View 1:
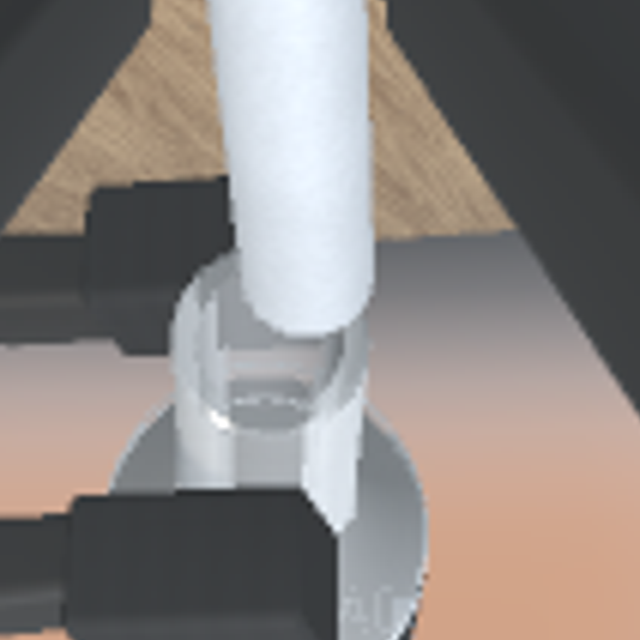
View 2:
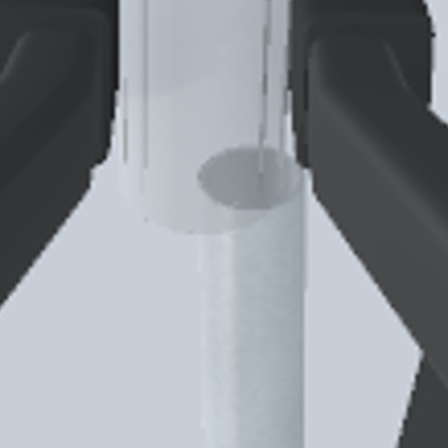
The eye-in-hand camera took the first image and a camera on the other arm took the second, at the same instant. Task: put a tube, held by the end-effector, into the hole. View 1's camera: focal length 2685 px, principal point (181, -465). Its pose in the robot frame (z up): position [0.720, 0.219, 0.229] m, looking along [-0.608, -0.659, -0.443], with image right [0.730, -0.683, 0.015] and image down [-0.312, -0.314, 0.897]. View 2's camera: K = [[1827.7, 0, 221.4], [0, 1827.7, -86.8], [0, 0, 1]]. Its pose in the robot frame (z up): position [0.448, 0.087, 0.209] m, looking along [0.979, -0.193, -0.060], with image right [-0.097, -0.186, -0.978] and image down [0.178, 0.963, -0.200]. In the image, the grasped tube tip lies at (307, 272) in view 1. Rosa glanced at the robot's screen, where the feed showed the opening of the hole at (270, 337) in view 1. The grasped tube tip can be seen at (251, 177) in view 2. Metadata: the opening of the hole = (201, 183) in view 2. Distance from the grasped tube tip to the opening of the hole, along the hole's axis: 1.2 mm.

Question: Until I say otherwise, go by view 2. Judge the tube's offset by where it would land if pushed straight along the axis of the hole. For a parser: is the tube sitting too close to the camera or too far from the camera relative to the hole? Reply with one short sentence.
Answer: It is too far from the camera.
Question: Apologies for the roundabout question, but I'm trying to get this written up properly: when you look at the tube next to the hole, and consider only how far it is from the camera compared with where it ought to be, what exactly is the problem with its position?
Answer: It's too far from the camera
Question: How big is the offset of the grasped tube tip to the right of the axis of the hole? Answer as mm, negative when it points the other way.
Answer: 4.1
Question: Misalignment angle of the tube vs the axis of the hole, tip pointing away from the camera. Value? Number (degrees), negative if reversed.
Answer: 2.9
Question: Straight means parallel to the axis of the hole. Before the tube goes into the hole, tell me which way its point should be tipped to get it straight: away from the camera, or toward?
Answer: Toward
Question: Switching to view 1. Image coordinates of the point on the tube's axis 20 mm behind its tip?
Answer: (297, 137)
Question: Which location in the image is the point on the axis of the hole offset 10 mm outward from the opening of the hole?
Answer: (272, 281)
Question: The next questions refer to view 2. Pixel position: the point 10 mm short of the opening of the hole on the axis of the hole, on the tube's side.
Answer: (199, 275)
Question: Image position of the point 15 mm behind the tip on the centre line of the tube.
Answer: (253, 317)
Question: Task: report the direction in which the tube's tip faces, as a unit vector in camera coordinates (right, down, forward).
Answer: [-0.02, -0.88, -0.47]
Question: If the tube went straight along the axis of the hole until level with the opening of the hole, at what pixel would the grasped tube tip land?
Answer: (252, 166)
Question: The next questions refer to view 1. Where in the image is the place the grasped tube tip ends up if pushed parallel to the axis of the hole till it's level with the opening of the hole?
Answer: (306, 278)
